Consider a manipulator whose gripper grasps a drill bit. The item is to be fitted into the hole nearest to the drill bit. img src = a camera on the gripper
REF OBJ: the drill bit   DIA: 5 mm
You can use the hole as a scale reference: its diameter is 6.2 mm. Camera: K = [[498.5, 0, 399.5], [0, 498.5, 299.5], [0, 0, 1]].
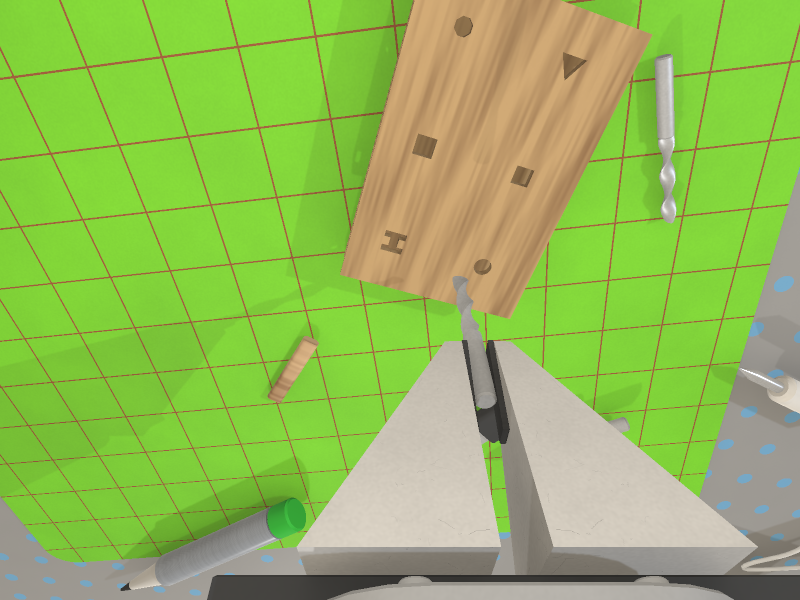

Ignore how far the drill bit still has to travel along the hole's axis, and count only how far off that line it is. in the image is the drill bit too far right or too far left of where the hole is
too far left
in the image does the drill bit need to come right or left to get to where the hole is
right
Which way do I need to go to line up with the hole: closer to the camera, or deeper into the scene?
Deeper into the scene.
